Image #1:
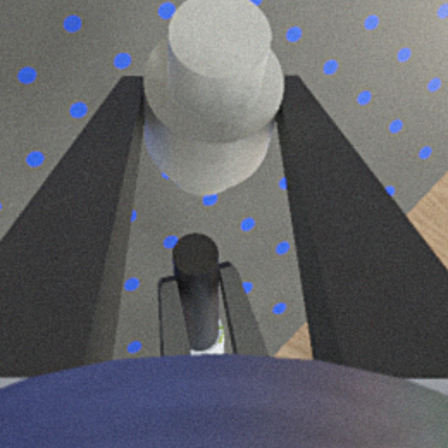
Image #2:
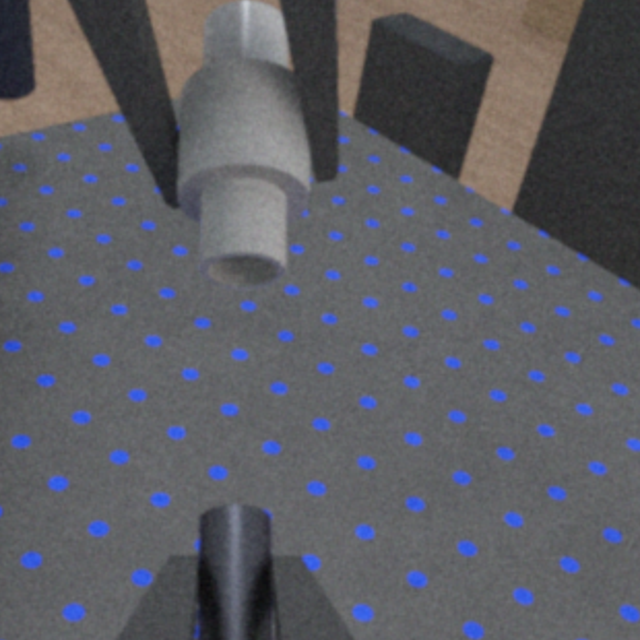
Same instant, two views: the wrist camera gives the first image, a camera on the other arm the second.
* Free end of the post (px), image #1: (195, 253)
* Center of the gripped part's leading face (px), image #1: (203, 160)
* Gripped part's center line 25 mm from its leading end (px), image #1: (209, 116)
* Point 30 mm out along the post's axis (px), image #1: (192, 199)
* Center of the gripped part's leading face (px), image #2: (242, 271)
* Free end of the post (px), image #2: (235, 519)
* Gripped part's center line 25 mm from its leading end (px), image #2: (244, 167)
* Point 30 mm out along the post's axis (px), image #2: (234, 389)
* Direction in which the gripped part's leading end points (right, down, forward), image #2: [-0.01, 0.98, -0.21]
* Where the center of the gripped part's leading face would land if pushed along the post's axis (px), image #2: (244, 506)
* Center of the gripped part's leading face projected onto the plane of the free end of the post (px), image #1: (206, 270)
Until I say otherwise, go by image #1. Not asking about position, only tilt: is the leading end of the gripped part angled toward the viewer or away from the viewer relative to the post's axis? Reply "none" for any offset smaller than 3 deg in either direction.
Away
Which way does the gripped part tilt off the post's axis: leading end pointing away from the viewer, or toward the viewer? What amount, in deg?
12 deg away
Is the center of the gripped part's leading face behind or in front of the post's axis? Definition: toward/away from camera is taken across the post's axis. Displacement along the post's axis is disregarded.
In front
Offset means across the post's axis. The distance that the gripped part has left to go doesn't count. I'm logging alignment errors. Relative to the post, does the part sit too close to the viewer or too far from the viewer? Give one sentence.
It sits too close to the viewer.
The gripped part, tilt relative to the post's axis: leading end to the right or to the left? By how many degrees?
4 deg left
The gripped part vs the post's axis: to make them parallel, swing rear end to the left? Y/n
Yes
